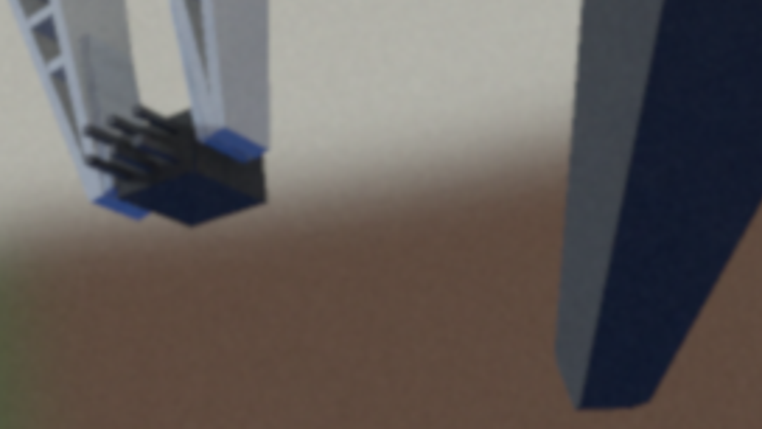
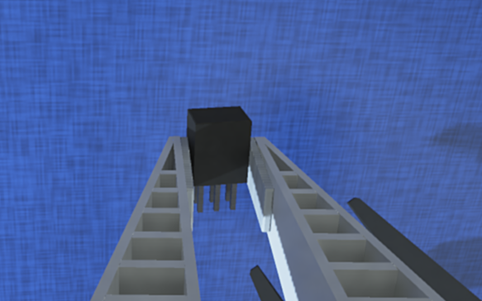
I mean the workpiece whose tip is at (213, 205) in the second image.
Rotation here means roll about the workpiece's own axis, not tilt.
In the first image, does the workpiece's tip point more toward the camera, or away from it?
toward
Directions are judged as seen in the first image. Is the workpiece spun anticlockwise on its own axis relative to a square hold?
no
